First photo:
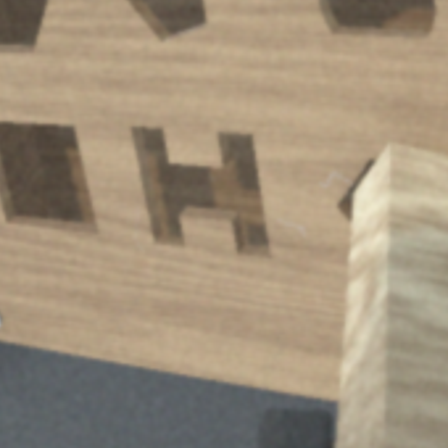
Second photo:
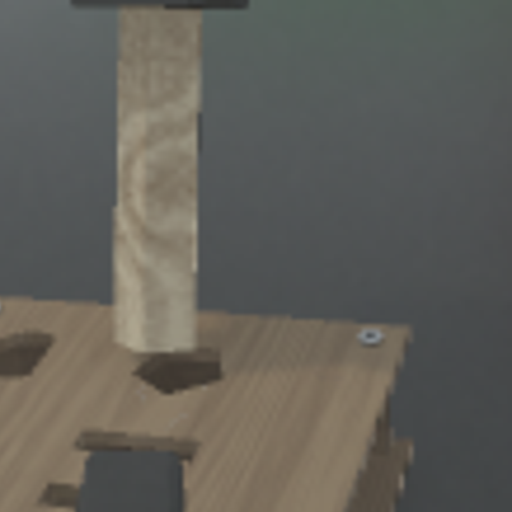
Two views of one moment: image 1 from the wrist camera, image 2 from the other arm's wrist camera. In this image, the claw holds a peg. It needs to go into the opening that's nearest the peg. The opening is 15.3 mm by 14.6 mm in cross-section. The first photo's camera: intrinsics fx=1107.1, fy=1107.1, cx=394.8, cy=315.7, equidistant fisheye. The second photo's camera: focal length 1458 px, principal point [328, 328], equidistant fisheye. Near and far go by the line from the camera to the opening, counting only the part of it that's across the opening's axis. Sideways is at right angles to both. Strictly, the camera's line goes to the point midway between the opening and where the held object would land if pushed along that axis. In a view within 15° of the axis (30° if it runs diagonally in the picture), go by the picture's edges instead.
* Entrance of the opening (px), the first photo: [393, 212]
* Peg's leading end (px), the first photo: [411, 189]
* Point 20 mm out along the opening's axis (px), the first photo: [336, 295]
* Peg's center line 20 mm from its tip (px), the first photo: [412, 277]
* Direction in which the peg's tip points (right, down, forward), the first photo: [0.00, -0.58, 0.81]
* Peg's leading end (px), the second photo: [159, 343]
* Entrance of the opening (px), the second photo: [181, 368]
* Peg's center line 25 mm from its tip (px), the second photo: [161, 191]
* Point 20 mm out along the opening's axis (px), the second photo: [167, 258]
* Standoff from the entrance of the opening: 2 mm
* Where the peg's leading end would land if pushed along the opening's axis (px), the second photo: [160, 354]
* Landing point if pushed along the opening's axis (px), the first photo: [416, 182]

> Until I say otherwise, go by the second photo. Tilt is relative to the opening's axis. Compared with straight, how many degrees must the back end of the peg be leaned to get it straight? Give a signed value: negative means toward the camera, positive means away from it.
-17°

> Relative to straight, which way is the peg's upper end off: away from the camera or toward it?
Its upper end is off away from the camera.

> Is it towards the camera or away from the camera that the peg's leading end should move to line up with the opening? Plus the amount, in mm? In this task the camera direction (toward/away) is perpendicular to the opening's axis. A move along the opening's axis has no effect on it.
5 mm towards

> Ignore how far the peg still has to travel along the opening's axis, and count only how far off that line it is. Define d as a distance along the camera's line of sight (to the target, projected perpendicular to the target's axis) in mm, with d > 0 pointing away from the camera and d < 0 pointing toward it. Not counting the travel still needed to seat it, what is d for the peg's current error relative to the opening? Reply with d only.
5

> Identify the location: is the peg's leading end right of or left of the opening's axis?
Left

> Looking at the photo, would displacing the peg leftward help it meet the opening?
No

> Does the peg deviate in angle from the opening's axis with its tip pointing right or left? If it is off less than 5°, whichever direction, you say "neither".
Left

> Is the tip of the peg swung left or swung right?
It's swung left.
